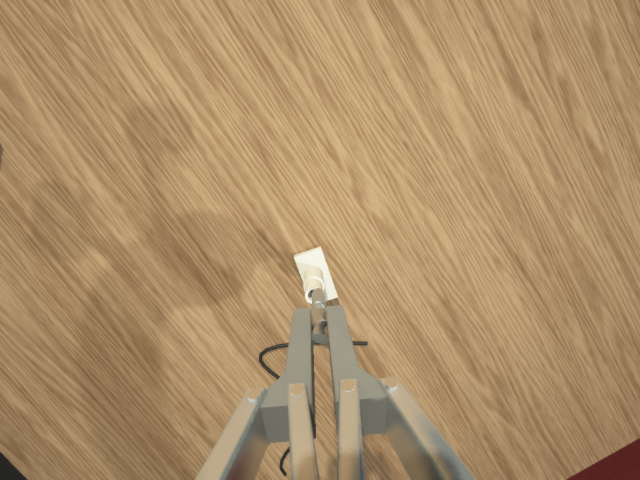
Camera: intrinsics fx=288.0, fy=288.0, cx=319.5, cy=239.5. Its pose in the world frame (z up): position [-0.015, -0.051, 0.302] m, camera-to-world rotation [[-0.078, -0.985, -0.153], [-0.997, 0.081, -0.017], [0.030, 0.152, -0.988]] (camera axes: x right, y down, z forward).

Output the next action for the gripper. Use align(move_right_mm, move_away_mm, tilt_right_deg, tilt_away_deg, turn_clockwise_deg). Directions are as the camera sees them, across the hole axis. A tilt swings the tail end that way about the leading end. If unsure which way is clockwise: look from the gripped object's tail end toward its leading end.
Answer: align(-3.4, 5.8, 0, 6, 0)

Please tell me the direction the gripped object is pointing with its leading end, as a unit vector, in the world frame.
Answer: [-0.11, 0.00, -0.99]

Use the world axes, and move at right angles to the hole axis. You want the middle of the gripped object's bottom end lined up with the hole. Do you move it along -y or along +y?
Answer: +y

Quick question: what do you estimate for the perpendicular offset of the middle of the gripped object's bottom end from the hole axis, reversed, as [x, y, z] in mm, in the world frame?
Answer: [-5.7, 3.6, 0.0]

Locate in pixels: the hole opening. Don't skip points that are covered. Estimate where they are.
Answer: [314, 295]

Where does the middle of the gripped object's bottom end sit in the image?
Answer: [318, 293]

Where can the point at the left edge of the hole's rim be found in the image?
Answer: [307, 295]

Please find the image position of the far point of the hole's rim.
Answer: [314, 301]

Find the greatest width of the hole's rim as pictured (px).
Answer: 12

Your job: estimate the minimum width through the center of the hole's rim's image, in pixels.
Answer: 12

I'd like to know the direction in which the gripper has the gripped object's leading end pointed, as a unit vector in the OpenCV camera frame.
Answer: [-0.02, -0.05, 1.00]

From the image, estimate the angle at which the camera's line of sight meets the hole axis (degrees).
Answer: 20

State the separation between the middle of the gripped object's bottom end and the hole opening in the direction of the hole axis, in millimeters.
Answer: 13

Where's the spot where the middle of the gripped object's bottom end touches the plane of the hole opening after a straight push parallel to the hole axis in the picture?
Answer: [317, 288]

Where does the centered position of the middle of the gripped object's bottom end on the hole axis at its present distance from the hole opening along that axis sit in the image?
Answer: [314, 301]

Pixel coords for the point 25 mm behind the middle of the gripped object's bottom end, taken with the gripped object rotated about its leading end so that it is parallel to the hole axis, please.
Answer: [319, 306]
